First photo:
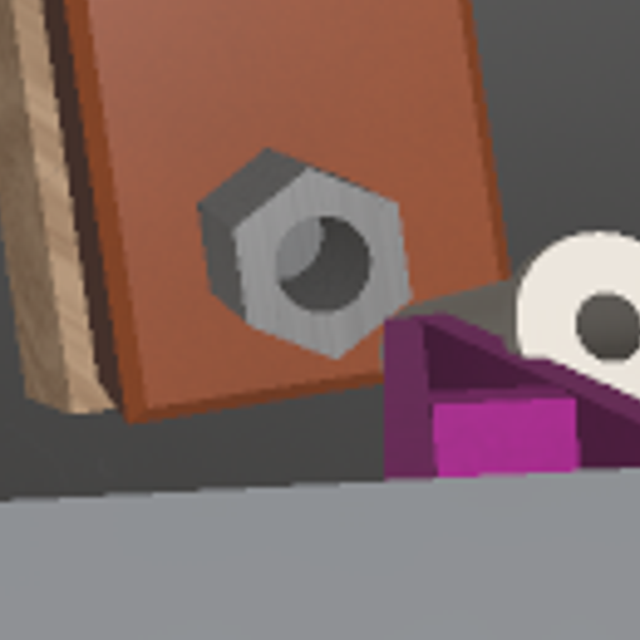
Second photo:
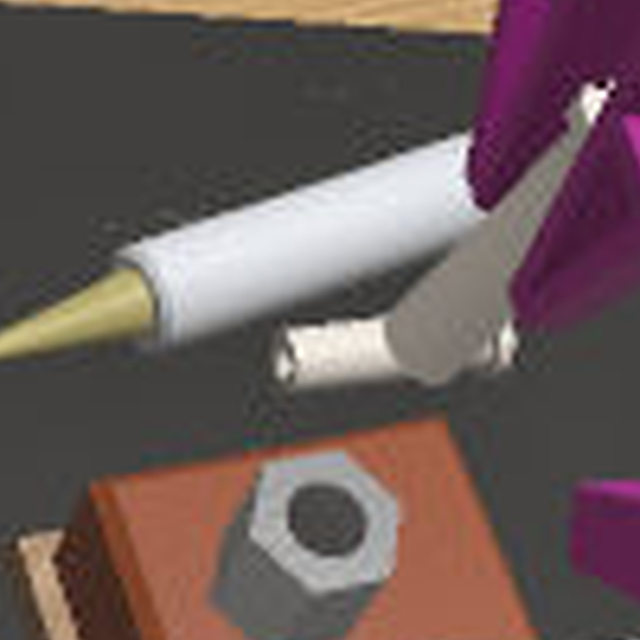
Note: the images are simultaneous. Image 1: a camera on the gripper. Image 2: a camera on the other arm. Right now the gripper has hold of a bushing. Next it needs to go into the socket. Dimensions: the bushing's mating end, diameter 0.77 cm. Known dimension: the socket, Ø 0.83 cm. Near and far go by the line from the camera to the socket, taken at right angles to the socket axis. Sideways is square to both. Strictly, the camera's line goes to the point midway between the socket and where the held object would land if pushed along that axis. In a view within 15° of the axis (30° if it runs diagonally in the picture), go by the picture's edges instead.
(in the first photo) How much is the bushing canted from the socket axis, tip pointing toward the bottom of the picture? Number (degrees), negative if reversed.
17
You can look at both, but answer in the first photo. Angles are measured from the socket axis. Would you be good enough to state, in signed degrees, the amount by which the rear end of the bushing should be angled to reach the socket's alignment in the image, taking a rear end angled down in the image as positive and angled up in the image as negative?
+17°
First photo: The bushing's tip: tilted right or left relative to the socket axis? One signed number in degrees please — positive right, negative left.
1
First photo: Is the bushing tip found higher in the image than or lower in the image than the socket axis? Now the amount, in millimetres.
lower, 1.0 mm
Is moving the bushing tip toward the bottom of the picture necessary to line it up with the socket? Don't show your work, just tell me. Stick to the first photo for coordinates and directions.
no
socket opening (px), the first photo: [322, 264]
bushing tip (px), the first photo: [434, 357]
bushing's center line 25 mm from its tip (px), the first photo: [579, 332]
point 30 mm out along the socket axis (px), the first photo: [452, 348]
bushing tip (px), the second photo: [419, 347]
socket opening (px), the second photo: [327, 519]
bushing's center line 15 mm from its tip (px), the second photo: [527, 241]
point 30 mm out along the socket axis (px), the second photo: [440, 339]
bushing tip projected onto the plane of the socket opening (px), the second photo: [315, 514]
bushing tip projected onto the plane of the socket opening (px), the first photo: [316, 276]
